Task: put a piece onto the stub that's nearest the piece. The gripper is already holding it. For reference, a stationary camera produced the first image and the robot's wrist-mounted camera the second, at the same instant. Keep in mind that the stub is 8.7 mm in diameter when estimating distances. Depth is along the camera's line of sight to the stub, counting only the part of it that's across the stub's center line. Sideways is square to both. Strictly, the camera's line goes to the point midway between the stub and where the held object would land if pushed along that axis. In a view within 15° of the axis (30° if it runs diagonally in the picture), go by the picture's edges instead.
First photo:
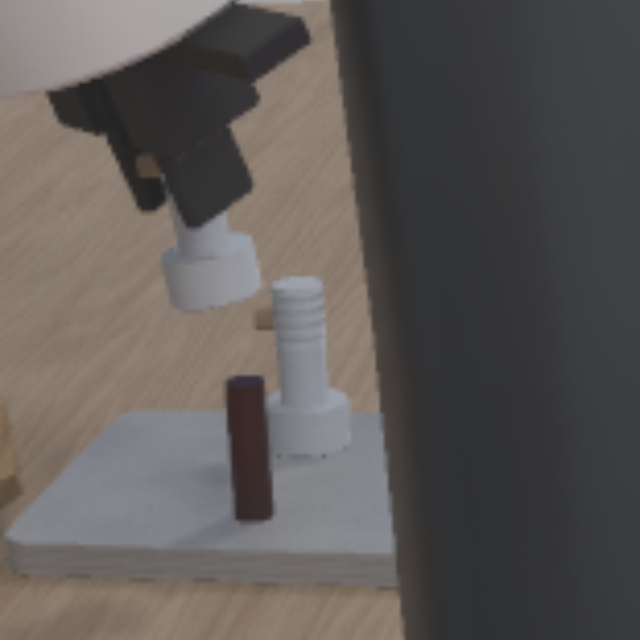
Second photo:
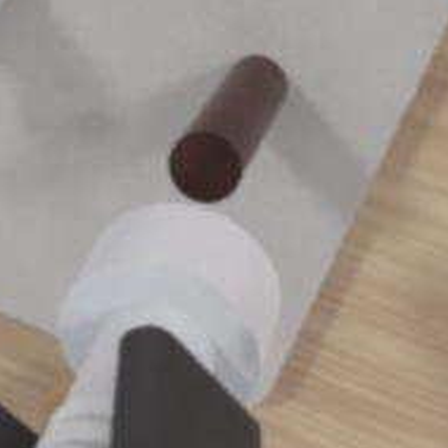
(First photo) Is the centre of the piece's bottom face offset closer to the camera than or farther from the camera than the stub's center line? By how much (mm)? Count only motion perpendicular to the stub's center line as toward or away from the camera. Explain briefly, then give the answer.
The first photo: leading end at (216, 295), stub at (244, 381)
The second photo: leading end at (184, 286), stub at (204, 168)
Let g be the gap along the axis, d the offset away from the first photo's camera, and s the offset to the right in the first photo
s ≈ -4.5 mm
In the first photo it looks 18.3 mm out along the axis: 0.95 g + 0.3 d = 18.3
In the second photo it looks 4.7 mm across the axis (right is positive): -0.88 d - 0.47 s = 4.7
Solving: g = 20.2 mm, d = -2.9 mm
Answer: Closer, 2.9 mm

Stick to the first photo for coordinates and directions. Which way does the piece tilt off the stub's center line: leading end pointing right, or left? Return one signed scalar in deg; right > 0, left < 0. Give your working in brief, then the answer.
Leading end at (216, 295)
10 mm back along its center line: (206, 250)
If it were straight, that would be at (213, 249)
The difference has a component of 6.7 px left
At about 4.79 px/mm, that's 6.7 / 4.79 = 1.4 mm
Its rear end leans asin(1.4 / 10) = 8° that way, so its leading end points right
Answer: +8
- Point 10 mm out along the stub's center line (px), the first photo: (241, 335)
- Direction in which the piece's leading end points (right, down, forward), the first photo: [0.20, 0.95, 0.23]
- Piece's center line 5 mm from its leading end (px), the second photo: (172, 315)
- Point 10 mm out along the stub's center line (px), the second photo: (182, 202)
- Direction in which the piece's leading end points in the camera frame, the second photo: [0.26, -0.64, 0.73]
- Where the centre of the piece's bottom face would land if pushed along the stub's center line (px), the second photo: (228, 207)
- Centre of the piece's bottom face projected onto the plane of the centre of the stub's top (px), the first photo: (223, 386)
